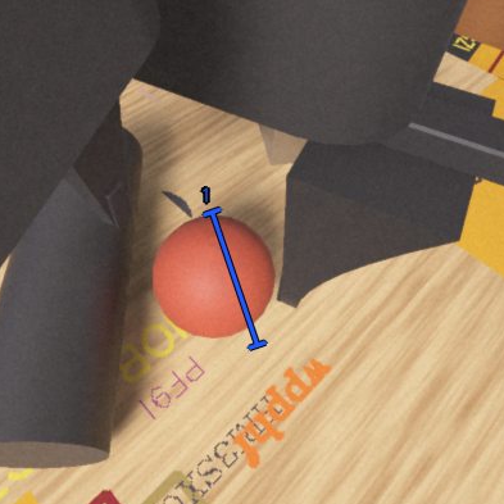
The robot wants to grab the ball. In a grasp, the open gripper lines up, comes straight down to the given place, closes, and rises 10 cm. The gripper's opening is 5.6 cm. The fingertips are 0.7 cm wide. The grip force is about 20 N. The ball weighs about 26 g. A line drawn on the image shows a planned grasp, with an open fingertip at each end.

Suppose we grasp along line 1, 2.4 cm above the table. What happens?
It's held firmly, and lifts cleanly.
